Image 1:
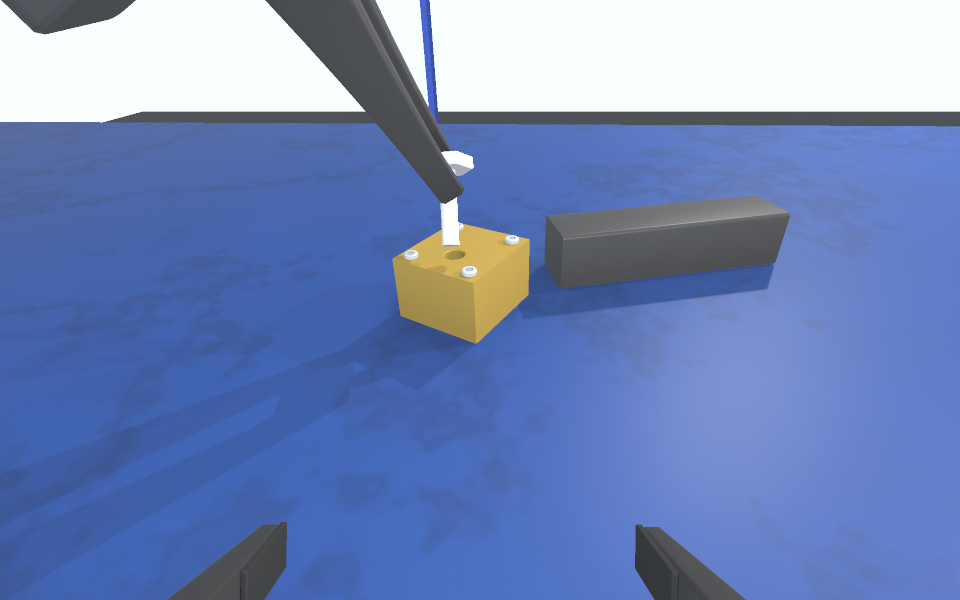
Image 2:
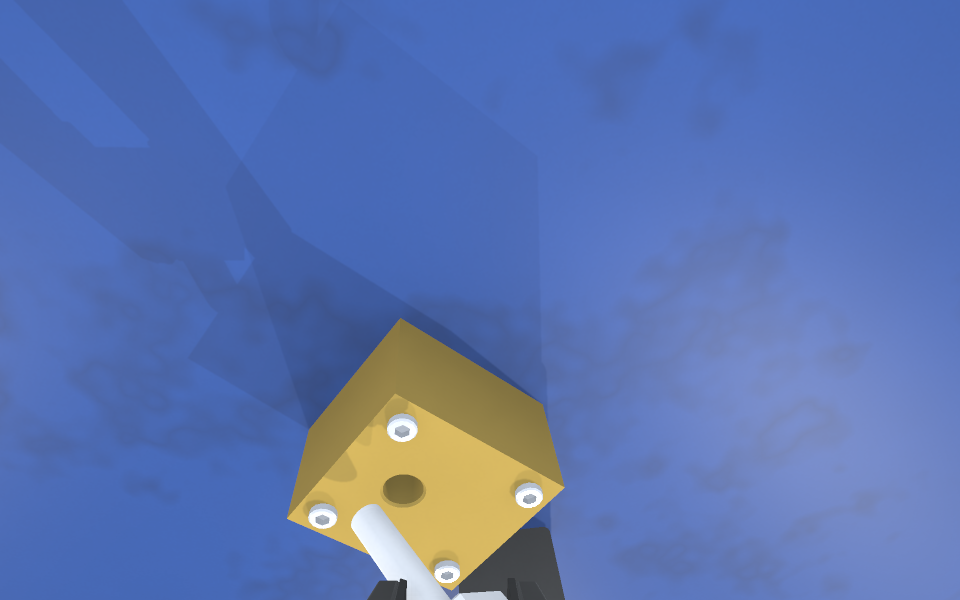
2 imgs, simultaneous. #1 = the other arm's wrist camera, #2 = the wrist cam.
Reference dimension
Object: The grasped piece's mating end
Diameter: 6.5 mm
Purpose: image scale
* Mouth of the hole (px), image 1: (454, 254)
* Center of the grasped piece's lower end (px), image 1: (451, 245)
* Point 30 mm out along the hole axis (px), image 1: (449, 183)
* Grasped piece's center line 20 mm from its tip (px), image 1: (448, 194)
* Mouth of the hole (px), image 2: (403, 491)
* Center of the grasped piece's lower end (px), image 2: (366, 517)
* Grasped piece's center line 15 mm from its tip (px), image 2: (406, 573)
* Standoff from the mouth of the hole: 7 mm
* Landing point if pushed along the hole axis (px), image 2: (369, 489)
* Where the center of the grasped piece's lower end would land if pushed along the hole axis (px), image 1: (452, 262)
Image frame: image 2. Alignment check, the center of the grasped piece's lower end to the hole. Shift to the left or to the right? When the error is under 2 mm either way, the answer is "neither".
Right
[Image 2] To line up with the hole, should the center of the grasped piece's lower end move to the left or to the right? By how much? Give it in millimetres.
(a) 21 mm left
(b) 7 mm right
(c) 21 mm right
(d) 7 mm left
b
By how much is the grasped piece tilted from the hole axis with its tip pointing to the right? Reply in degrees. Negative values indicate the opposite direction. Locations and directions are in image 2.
-32
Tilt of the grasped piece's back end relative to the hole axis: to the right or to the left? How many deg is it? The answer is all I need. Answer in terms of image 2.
32° right
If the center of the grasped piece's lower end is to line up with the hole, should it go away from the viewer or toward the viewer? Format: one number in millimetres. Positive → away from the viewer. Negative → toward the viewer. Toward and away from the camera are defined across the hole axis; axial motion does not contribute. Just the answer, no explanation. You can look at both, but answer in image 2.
0
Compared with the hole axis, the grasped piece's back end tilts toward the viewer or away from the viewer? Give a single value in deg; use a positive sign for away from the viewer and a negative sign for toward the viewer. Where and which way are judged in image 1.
32
